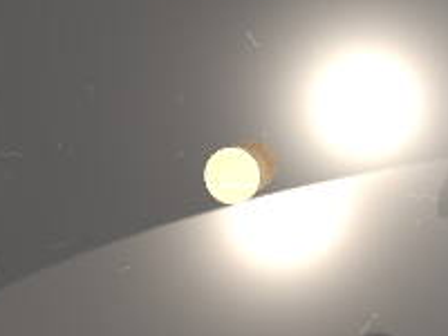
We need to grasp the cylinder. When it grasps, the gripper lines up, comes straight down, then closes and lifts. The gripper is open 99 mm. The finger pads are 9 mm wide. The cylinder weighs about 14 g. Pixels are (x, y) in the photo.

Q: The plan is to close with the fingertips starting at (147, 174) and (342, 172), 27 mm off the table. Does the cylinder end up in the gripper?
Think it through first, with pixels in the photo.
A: Way in: clear.
The fingers overlap it by 14 mm from their tips.
Width at the pads: 25 mm
Once gripped, the pads press on it head-on.
Weight: about 14 g
Center of mass: (242, 170), 0 mm horizontally from the middle of where it's gripped
The pads can hold that.
Answer: Yes.
